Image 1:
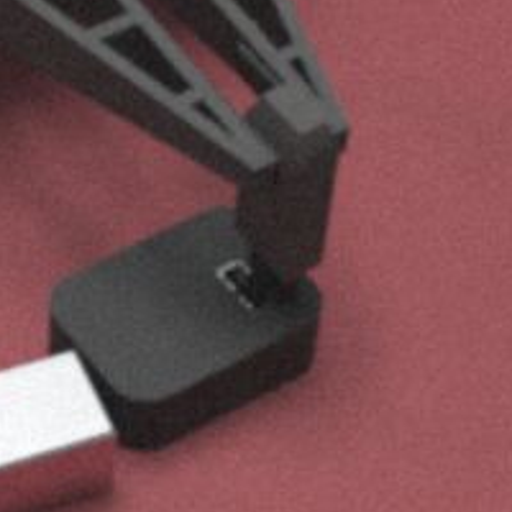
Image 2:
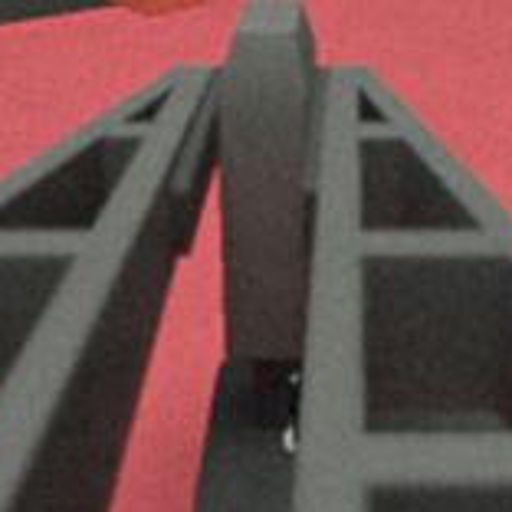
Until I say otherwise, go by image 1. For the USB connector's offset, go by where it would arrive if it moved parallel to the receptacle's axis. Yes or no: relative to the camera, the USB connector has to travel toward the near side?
Yes
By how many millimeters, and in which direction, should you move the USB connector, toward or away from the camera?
1.3 mm toward the camera
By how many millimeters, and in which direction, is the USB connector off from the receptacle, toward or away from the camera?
1.3 mm away from the camera
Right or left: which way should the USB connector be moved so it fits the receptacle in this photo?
left
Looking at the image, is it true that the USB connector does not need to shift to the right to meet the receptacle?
Yes
